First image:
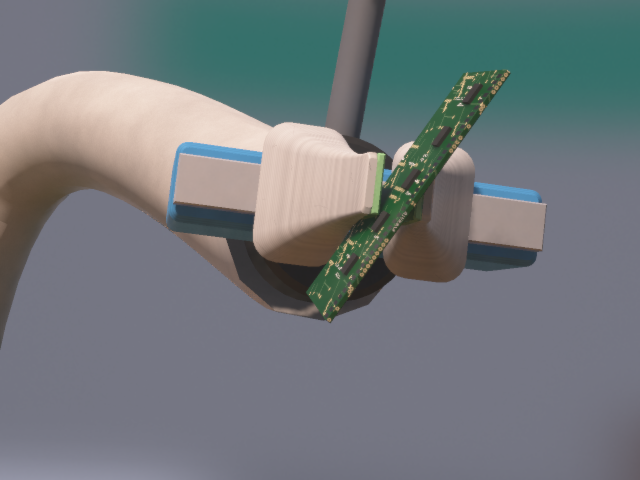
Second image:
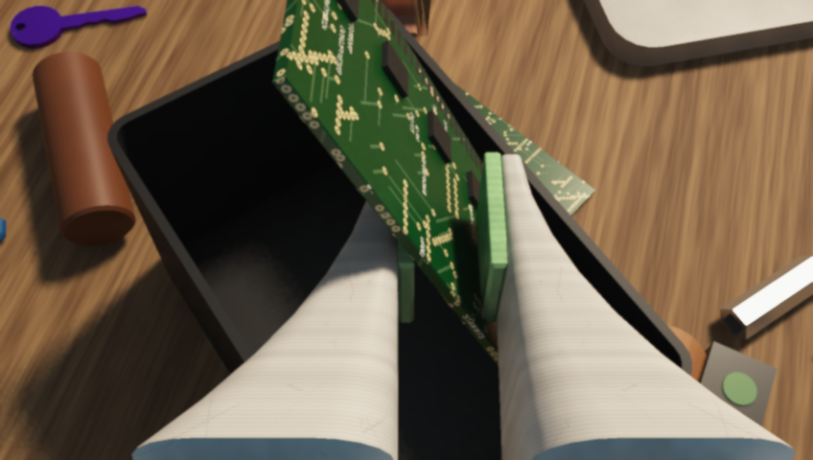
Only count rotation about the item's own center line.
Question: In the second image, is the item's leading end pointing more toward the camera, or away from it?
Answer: Away
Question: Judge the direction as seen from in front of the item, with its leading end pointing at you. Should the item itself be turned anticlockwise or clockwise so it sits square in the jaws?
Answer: Anticlockwise
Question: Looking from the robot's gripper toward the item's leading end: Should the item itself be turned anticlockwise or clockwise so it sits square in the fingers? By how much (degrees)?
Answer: Clockwise, 28 deg
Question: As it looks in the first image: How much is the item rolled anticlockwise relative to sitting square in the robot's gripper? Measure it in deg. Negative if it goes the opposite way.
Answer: -28
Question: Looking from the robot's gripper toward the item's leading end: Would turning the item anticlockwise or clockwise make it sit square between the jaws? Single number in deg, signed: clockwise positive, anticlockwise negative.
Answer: 28
